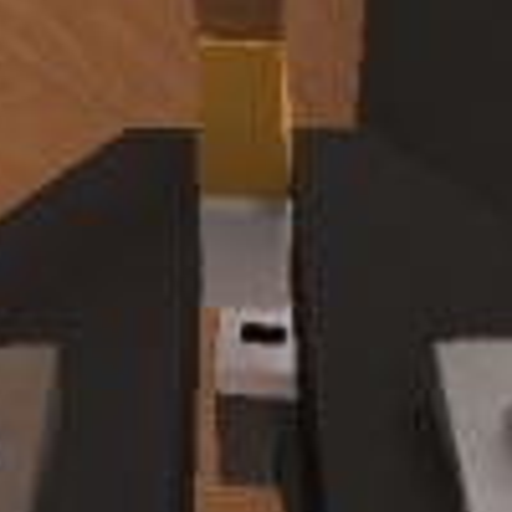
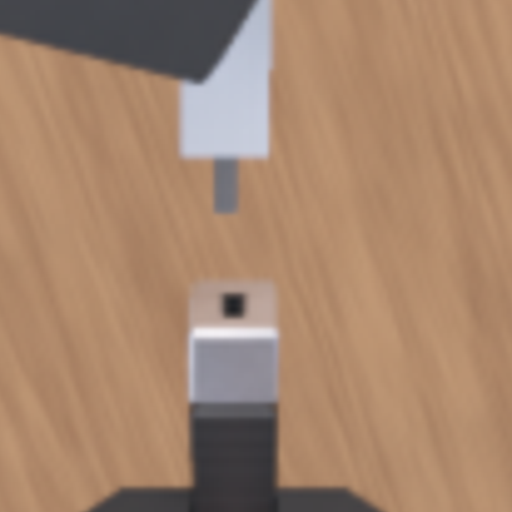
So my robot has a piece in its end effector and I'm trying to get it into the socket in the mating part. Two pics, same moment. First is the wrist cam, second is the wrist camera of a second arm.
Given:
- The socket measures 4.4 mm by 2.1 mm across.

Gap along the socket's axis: 8.5 mm
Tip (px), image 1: (248, 301)

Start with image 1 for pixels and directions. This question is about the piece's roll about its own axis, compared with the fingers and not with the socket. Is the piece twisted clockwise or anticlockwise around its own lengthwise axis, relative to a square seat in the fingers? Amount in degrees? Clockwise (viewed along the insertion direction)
Unclear from this view: somewhere between 16 deg clockwise and 13 deg anticlockwise. I'd look again from closer, or from another side.
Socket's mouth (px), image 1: (263, 334)
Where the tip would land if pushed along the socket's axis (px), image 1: (248, 339)
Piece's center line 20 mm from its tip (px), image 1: (245, 195)
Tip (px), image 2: (225, 203)

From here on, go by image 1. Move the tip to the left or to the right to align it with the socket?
Right

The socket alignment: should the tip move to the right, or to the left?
Right

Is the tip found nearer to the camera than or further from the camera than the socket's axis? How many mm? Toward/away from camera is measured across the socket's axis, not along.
Nearer, 0.6 mm
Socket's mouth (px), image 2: (233, 304)

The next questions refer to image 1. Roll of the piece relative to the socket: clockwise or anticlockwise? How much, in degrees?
Unclear from this view: somewhere between 18 deg clockwise and 10 deg anticlockwise. I'd look again from closer, or from another side.

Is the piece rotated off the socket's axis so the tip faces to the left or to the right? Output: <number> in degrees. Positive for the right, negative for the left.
0
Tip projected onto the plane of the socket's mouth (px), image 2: (225, 297)
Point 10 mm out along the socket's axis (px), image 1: (263, 288)
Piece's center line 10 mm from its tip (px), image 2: (224, 84)

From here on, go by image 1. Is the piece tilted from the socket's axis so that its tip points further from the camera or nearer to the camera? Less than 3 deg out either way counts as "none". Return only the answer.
none
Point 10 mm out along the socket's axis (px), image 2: (233, 192)

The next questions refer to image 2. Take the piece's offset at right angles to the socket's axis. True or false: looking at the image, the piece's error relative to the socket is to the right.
False

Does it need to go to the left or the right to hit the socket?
right
